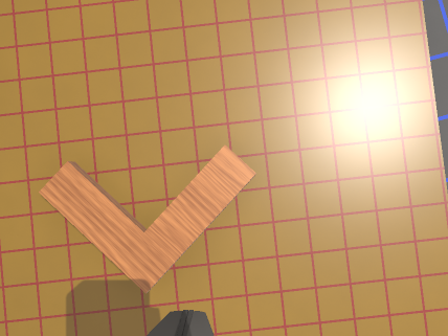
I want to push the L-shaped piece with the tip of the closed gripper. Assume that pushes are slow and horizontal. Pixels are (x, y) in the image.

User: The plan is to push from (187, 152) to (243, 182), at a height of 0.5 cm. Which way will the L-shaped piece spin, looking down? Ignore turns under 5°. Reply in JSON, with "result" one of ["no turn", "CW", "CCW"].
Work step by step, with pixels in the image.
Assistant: In the image, it goes mostly right.
The center of mass is at (150, 215).
The push's line passes above the center of mass.
Pushing right, above the center of mass, turns it clockwise.
Answer: {"result": "CW"}
